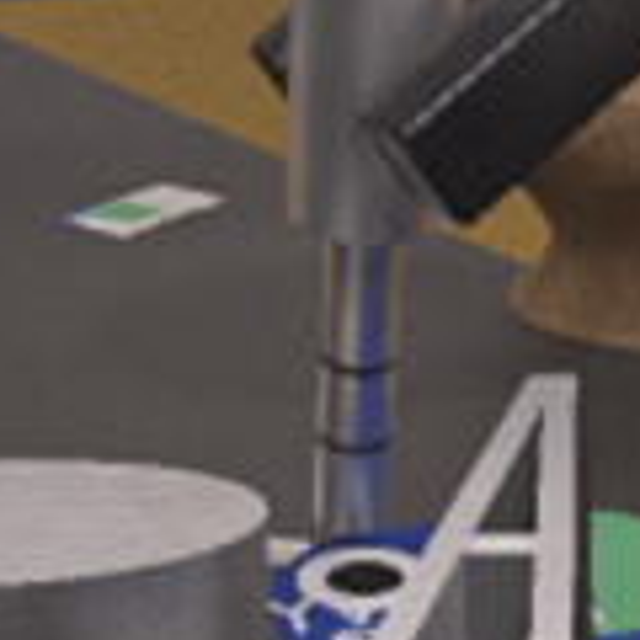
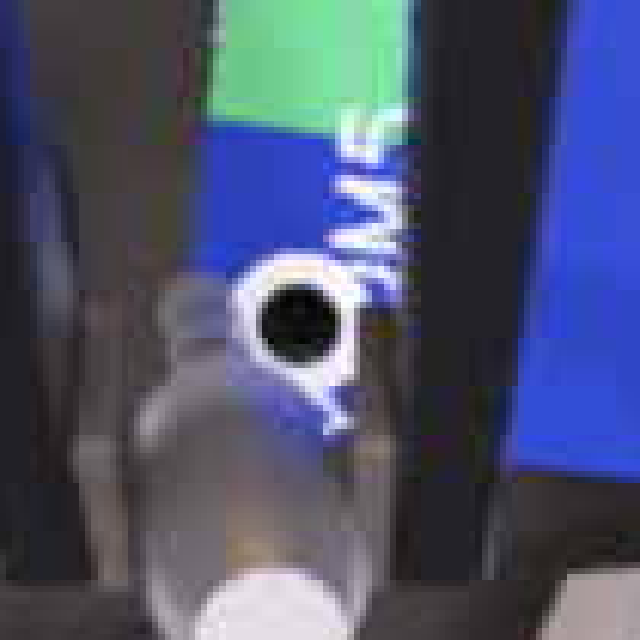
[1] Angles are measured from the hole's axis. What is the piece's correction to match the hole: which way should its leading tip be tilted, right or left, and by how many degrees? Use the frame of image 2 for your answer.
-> Right, 7 degrees

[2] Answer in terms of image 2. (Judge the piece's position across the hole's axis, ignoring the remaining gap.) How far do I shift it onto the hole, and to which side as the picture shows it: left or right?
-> 7.9 mm to the right

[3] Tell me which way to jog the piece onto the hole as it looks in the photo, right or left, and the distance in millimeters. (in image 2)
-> Right, 7.9 millimeters

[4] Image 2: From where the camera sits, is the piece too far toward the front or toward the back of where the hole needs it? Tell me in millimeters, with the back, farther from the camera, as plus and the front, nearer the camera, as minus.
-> -1.1 mm

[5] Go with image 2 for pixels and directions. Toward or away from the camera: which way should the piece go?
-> Away from the camera

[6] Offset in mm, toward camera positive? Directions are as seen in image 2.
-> 1.1 mm
